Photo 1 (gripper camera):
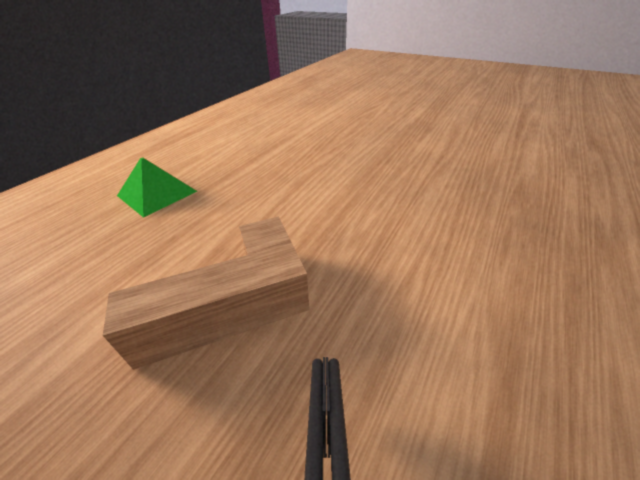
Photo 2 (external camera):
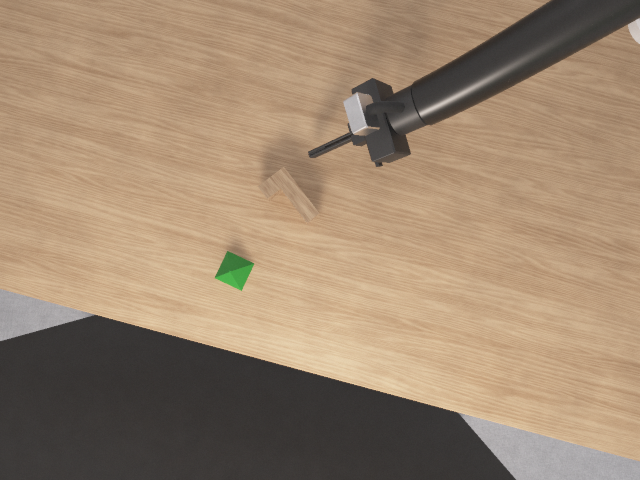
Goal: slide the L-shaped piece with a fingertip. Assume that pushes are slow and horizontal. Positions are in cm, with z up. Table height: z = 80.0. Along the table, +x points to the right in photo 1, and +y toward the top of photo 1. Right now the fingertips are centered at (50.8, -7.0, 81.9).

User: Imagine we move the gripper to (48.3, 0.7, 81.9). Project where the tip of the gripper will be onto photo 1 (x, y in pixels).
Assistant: (282, 245)

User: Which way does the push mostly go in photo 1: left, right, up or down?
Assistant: up

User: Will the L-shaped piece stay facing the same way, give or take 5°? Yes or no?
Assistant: No

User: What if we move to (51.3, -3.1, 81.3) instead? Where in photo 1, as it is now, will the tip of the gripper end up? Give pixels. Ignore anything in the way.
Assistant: (335, 304)

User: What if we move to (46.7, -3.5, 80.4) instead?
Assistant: (247, 321)

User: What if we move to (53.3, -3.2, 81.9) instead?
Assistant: (376, 298)

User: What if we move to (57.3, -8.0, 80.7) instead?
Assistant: (489, 411)

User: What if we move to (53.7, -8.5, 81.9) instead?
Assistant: (406, 415)

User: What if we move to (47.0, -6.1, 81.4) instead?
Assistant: (239, 361)

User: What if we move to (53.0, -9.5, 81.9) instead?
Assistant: (393, 445)
